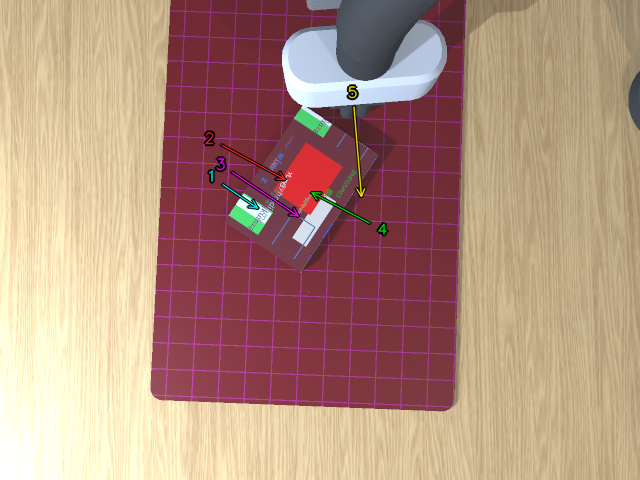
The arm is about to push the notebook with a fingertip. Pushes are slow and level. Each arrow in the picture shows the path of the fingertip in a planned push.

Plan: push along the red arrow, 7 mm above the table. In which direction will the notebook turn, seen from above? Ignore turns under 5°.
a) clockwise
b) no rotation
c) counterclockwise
b
